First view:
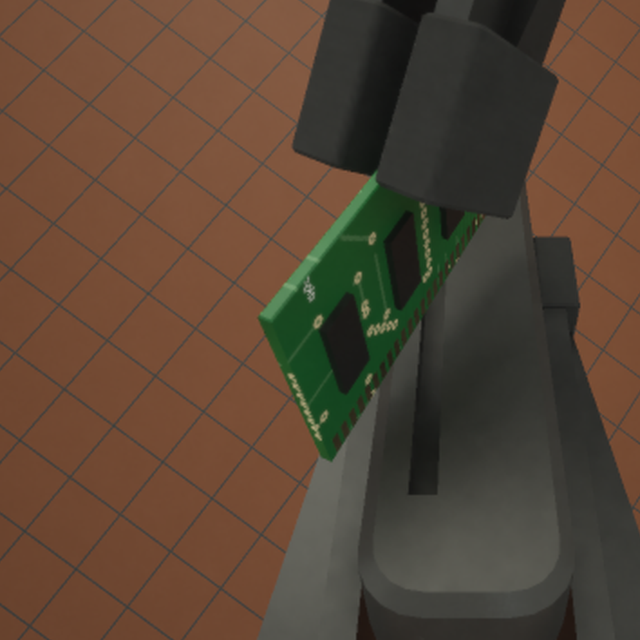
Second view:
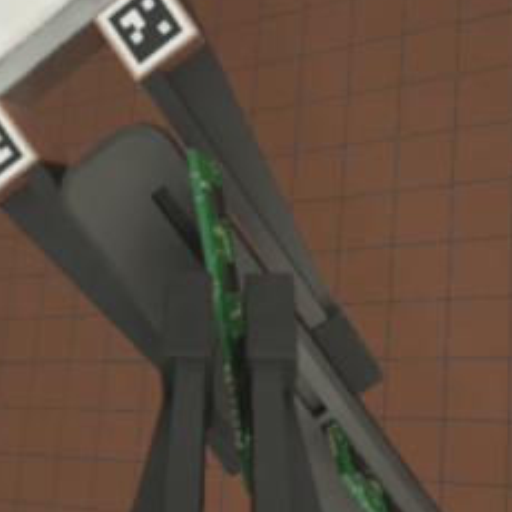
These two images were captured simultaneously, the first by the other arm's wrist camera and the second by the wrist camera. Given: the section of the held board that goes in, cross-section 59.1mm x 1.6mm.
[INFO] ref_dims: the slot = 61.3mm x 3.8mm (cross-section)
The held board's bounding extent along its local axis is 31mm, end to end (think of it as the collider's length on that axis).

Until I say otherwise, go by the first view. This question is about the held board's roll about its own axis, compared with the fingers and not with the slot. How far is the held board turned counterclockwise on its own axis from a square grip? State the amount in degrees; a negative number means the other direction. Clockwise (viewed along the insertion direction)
10
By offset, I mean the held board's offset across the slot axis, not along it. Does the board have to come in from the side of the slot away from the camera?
No
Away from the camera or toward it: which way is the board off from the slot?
toward
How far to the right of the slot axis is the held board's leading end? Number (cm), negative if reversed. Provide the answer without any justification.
-0.01
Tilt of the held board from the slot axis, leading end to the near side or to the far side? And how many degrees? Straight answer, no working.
far side, 12 deg
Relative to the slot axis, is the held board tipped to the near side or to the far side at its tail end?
near side
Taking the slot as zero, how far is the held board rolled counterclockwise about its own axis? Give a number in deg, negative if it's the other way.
-25
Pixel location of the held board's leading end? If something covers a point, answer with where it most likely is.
(429, 297)
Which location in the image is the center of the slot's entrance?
(432, 331)
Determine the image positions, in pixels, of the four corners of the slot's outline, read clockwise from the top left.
(428, 226), (447, 226), (437, 494), (407, 494)
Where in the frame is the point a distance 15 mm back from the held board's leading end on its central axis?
(422, 228)
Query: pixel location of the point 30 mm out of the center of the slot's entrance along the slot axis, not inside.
(424, 167)
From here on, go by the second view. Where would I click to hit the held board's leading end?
(240, 312)
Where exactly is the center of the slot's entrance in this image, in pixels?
(242, 307)
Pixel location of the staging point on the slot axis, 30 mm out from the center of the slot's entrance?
(243, 347)
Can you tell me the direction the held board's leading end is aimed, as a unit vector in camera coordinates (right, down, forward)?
[0.12, -0.12, 0.98]
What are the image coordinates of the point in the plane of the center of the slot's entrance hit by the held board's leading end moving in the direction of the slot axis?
(240, 303)
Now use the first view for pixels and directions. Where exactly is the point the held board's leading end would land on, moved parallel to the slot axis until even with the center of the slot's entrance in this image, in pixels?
(431, 336)
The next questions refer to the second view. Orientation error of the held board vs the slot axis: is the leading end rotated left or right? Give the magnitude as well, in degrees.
right, 6 deg
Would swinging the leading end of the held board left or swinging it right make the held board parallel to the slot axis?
left
